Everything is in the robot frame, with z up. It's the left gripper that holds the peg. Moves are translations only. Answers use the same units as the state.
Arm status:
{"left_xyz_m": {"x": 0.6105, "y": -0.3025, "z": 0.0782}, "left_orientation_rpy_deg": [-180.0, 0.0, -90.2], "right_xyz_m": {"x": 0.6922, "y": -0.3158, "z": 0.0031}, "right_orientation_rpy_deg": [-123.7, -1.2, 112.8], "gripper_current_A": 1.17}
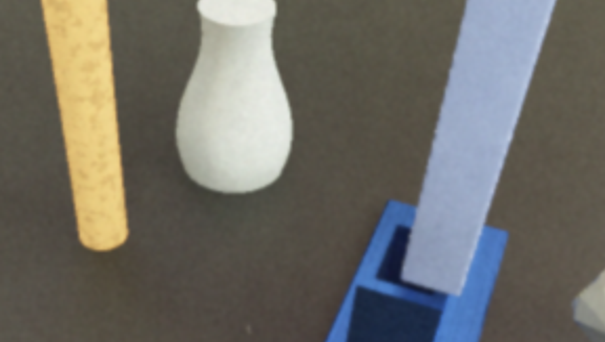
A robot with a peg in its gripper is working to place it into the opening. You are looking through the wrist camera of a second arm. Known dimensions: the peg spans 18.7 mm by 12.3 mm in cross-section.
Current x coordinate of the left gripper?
0.6105 m
